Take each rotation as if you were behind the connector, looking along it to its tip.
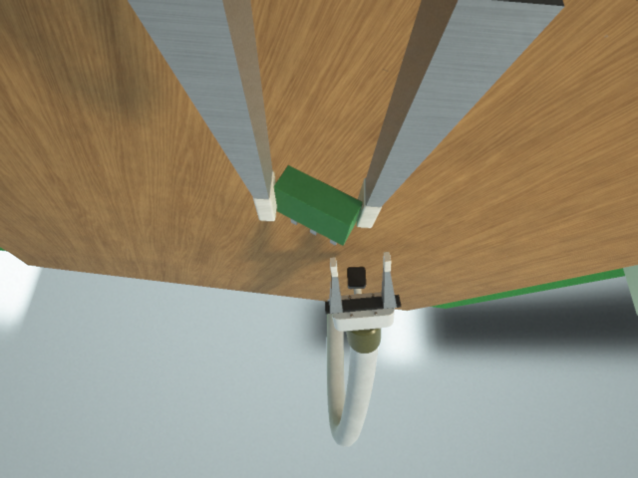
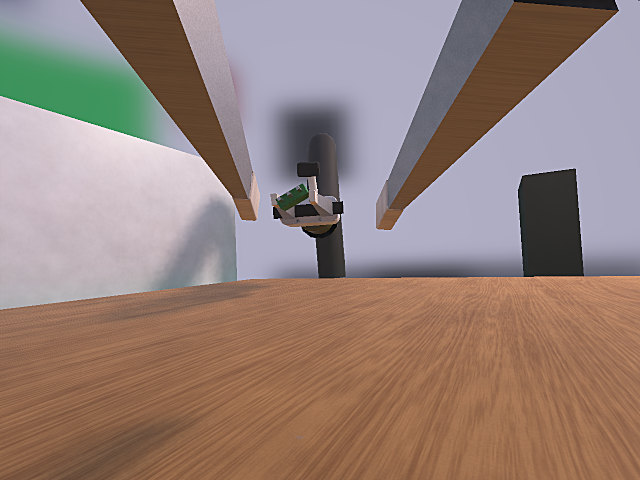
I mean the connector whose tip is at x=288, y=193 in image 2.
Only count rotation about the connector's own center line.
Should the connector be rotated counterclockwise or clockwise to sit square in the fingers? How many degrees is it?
counterclockwise, 25 degrees
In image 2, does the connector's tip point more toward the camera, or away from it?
toward
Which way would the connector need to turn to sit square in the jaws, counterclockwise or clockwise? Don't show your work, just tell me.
counterclockwise
